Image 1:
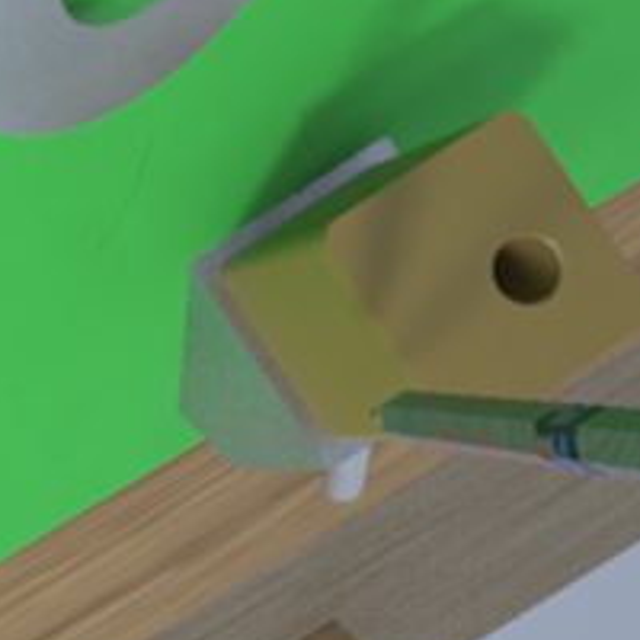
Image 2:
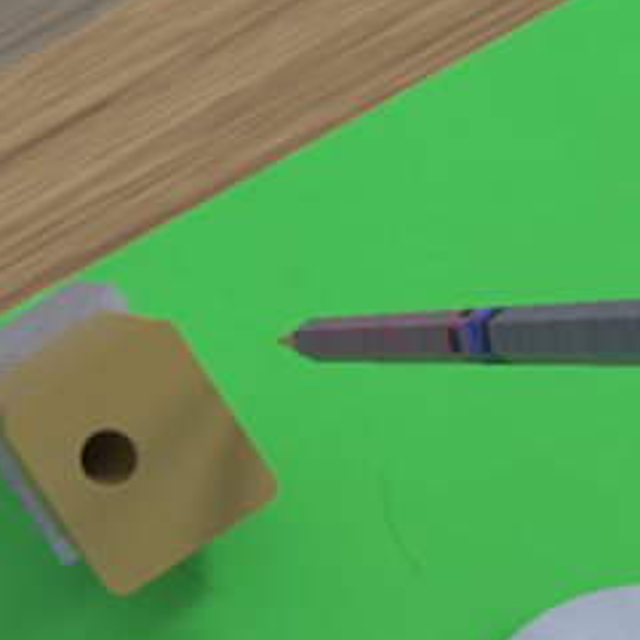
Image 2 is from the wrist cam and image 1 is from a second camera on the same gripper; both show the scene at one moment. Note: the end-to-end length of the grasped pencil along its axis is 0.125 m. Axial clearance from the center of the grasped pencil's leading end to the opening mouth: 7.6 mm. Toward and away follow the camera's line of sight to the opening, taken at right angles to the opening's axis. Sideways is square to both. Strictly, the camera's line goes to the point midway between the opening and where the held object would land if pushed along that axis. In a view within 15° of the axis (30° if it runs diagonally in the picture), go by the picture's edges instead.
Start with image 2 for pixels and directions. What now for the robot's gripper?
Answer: Swing the grasped pencil's rear end 7° down in the image and 4° toward the camera, pivoting on its leading end. Shift the grasped pencil 29.5 mm down in the image and 17.4 mm toward the camera. Then push it straight in.

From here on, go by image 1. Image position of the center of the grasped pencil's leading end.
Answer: (373, 412)

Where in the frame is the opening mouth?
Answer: (528, 269)

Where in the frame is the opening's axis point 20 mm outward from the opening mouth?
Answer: (628, 247)

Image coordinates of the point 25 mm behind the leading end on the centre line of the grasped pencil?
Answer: (463, 423)

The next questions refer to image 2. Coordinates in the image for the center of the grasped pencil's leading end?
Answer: (280, 340)

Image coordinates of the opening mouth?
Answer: (109, 459)

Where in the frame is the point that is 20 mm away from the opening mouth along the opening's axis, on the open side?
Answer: (143, 482)

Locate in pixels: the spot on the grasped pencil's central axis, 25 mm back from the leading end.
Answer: (368, 338)

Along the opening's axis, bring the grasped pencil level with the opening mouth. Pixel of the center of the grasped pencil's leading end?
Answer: (262, 337)

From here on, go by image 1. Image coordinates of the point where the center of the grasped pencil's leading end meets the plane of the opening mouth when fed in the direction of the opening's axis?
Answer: (345, 414)
